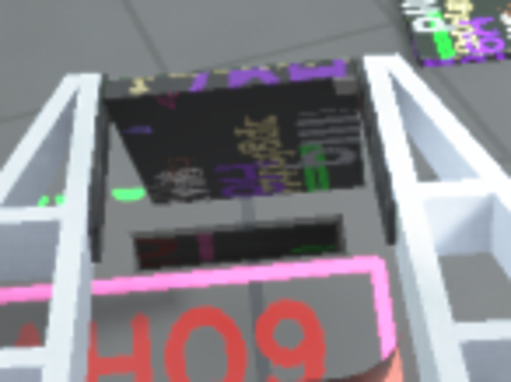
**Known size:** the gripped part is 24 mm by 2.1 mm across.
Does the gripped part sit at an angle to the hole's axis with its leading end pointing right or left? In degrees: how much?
Right, 5°
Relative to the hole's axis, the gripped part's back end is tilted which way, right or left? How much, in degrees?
Left, 5°
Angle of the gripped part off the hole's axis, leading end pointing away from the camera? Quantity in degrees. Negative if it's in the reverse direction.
0
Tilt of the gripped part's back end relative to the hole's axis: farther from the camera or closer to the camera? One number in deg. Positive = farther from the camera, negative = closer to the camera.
0
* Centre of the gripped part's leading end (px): [258, 188]
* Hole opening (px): [236, 244]
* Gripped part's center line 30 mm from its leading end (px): [229, 86]
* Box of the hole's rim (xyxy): [132, 219, 341, 269]
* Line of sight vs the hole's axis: 17°
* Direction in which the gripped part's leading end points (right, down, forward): [0.13, 0.44, 0.89]
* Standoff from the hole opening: 2.1 cm
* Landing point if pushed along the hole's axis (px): [259, 243]
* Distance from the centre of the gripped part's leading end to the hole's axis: 0.3 cm
